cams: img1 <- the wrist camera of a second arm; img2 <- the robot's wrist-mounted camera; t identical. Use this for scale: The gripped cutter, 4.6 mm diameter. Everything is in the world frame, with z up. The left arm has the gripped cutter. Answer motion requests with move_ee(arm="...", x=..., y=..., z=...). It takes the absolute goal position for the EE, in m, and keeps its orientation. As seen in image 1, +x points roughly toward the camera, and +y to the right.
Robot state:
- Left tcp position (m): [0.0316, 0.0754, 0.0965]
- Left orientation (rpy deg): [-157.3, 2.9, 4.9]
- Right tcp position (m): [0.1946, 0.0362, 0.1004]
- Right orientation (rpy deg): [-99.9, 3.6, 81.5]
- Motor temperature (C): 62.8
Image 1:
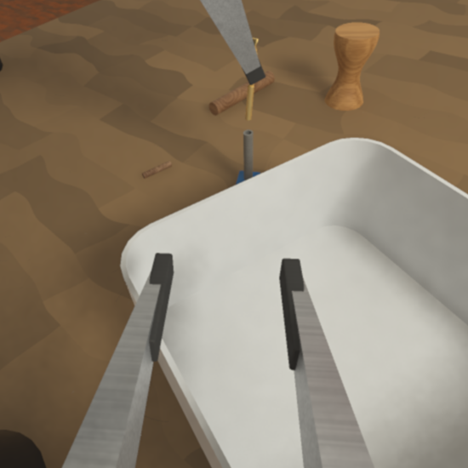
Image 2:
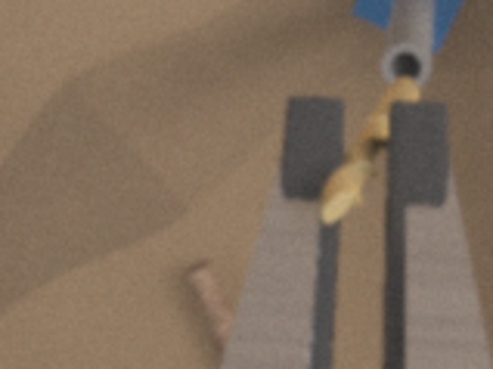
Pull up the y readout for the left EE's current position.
0.0754
